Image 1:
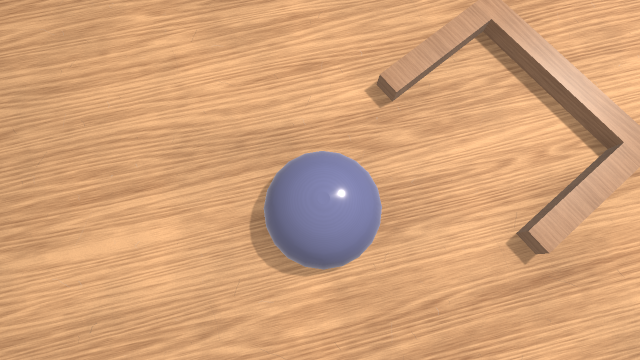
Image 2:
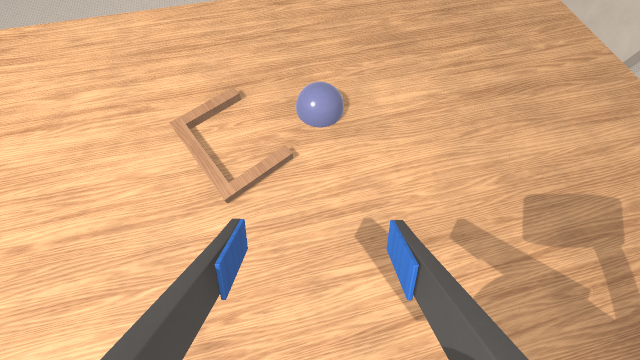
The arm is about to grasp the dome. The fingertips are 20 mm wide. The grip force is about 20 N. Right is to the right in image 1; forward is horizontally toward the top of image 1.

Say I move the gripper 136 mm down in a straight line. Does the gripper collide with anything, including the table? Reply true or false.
true
